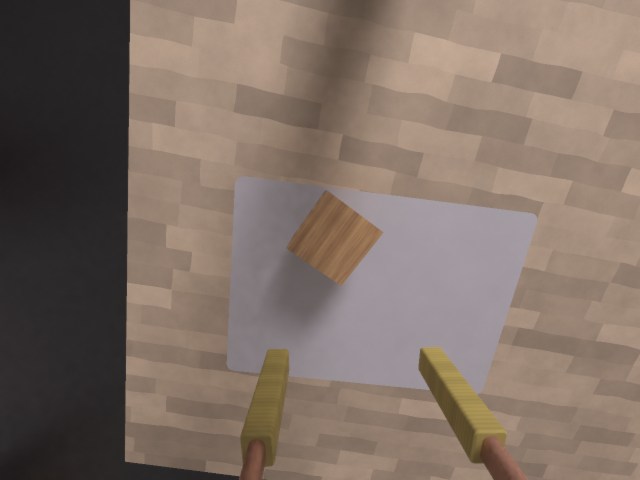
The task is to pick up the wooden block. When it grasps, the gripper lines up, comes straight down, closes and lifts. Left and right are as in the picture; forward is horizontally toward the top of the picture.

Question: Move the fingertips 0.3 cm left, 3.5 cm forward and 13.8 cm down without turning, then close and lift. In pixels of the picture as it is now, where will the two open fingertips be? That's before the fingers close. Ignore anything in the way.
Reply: [302, 234] and [361, 233]

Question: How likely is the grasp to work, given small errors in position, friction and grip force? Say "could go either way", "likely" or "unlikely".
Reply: unlikely

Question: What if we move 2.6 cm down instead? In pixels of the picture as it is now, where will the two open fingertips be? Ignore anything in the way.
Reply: [294, 327] and [399, 326]

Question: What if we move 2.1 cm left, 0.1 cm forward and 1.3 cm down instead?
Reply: [251, 340] and [368, 339]
